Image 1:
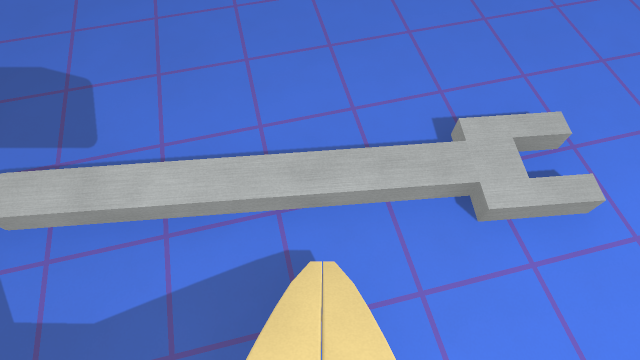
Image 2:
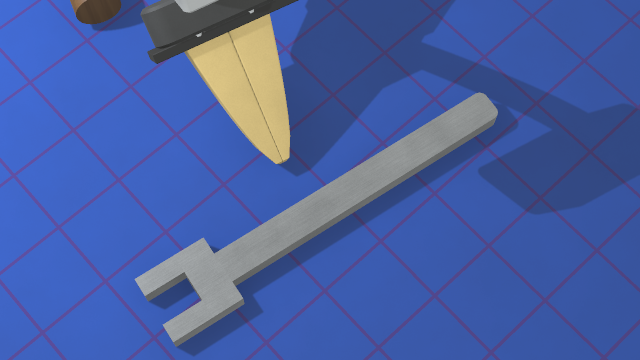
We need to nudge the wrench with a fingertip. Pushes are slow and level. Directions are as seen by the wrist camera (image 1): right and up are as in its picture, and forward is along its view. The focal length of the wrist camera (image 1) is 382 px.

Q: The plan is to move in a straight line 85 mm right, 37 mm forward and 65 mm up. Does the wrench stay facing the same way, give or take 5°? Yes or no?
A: No

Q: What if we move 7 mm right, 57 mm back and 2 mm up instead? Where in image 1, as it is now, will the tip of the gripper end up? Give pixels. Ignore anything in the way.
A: (355, 328)
